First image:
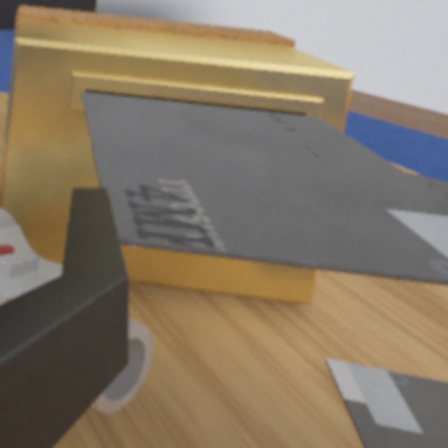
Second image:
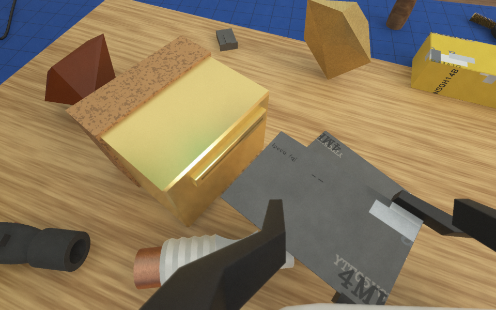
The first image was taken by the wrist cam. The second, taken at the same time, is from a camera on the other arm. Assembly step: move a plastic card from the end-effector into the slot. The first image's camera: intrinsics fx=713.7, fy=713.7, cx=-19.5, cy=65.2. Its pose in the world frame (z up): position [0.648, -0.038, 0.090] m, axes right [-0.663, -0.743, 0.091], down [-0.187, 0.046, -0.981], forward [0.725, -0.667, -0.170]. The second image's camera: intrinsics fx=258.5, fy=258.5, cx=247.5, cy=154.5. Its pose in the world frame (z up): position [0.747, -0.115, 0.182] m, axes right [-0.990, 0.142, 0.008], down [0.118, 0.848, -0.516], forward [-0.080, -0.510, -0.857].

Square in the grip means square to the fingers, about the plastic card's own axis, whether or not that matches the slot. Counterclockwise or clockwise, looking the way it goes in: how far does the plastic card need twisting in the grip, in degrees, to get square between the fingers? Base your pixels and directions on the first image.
counterclockwise, 7 degrees
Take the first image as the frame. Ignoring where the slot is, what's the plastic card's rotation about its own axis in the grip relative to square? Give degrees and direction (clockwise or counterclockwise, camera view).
7° clockwise
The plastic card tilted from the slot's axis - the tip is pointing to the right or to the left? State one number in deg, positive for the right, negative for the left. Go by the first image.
0
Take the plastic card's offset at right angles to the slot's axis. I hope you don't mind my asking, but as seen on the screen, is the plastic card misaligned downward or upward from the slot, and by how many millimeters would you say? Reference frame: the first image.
Upward, 2.9 mm
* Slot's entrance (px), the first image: (193, 104)
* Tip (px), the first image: (198, 106)
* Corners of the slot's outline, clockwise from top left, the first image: (86, 88), (305, 112), (303, 120), (85, 96)
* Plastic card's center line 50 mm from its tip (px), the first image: (260, 172)
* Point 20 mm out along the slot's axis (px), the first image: (211, 123)
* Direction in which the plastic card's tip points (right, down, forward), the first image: [0.10, -0.16, 0.98]
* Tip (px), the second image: (252, 161)
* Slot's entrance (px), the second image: (234, 146)
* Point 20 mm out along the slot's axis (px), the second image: (261, 165)
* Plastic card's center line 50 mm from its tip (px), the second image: (331, 217)
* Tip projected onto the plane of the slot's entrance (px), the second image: (231, 146)
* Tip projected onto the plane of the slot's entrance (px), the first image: (186, 93)
